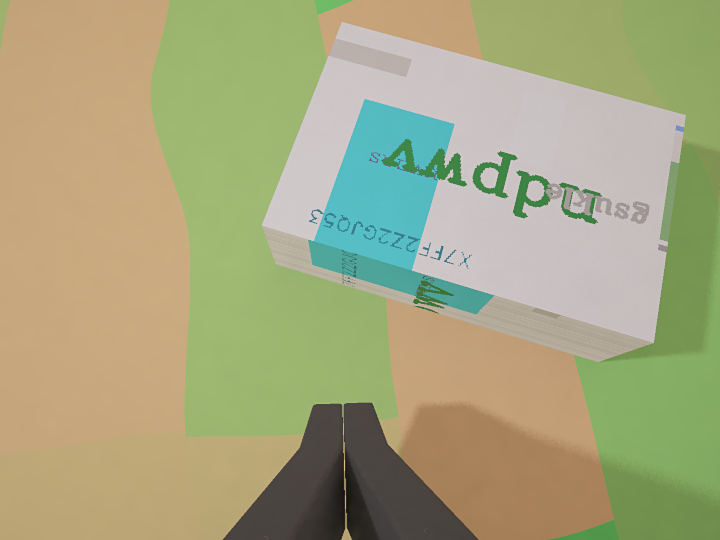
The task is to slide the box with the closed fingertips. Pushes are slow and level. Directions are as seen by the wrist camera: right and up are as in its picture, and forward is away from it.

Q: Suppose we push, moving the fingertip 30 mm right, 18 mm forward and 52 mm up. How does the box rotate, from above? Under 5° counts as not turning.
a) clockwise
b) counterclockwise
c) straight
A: c

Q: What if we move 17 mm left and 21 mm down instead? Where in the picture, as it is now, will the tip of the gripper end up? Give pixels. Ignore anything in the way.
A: (273, 529)
